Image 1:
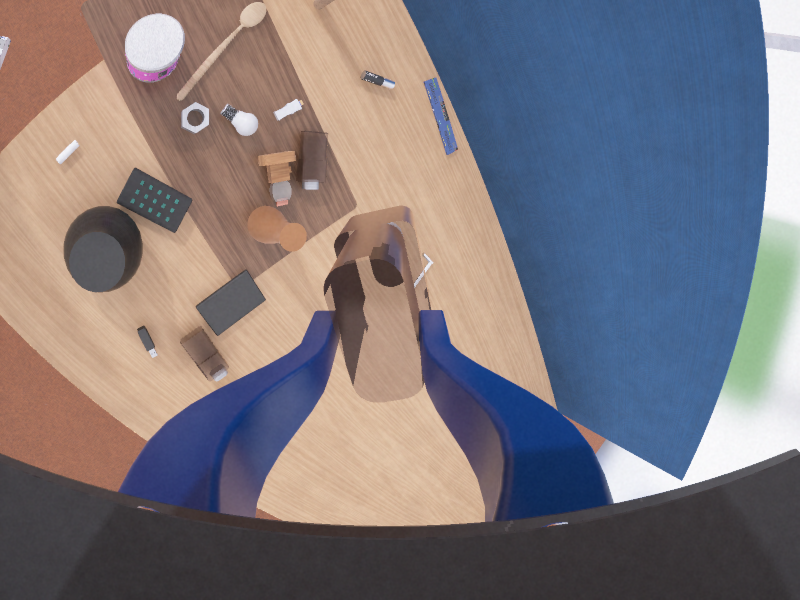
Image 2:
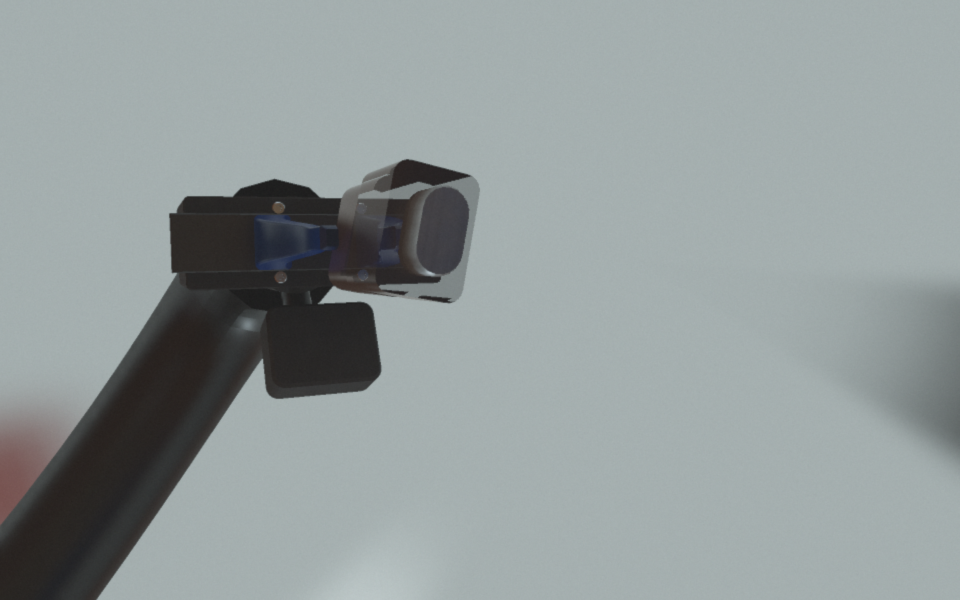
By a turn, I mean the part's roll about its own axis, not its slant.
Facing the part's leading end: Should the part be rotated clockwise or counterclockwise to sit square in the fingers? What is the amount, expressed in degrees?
Counterclockwise, 12°

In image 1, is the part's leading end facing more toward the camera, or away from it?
Away
